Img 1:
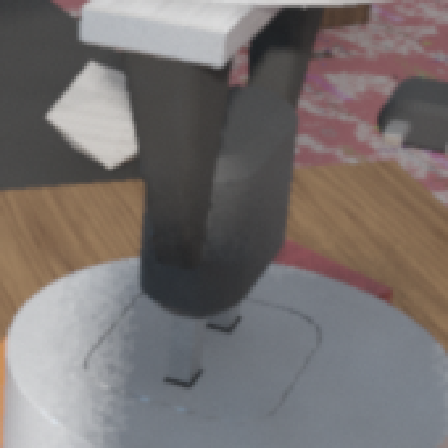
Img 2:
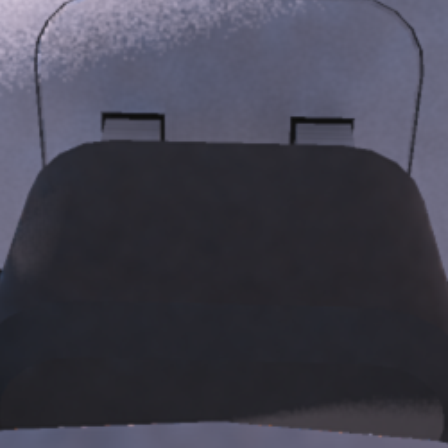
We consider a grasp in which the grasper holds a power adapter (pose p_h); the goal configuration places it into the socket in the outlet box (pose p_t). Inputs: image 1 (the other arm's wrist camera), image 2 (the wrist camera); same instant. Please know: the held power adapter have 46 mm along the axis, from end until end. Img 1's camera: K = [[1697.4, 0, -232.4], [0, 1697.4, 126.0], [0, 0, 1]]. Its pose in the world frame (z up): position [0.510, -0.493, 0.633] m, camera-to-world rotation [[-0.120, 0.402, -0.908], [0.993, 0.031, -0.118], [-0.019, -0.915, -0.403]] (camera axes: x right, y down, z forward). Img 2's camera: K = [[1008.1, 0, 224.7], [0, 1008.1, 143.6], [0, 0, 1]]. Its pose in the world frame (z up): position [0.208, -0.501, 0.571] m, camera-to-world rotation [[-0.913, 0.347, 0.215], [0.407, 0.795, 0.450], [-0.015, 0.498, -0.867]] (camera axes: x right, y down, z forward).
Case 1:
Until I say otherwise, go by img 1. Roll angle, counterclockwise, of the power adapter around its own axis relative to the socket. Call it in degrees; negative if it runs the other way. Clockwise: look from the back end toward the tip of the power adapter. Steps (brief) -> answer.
Across its tip, its midline runs from (194, 344) to (215, 349)
Matched to the socket, that would run from (194, 344) to (215, 349)
So it's rolled about 0°
Answer: 0
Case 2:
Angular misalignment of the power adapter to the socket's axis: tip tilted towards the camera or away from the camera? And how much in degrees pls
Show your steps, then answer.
If it were straight, the power adapter would be seen about 60° from end-on
It's seen about 60° from end-on
Its back end leans 60 - 60 = 0°
Answer: 0°
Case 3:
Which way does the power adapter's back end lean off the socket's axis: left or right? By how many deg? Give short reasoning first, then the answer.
Tip at (204, 347)
30 mm back along its center line: (218, 200)
If it were straight, that would be at (218, 200)
The difference has a component of 0.3 px left
At about 5.84 px/mm, that's 0.3 / 5.84 = 0.1 mm
Its back end leans asin(0.1 / 30) = 0° that way
Answer: 0°
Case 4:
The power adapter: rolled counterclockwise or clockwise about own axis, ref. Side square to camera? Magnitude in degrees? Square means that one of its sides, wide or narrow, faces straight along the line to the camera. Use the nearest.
16° clockwise
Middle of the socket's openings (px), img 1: (204, 348)
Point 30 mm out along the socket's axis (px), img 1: (218, 201)
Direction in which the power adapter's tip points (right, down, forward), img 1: [0.02, 0.92, 0.40]
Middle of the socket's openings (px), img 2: (227, 134)
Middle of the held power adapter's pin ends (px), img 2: (228, 135)
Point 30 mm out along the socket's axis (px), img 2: (222, 295)
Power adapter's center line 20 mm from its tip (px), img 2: (225, 233)
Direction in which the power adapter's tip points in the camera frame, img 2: [0.01, -0.50, 0.87]
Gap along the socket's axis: 0.2 mm
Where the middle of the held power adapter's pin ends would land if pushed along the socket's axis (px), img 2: (228, 134)
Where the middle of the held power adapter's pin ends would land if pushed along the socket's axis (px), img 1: (204, 347)
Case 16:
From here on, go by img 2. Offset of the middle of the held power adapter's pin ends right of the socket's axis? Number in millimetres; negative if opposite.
0.1
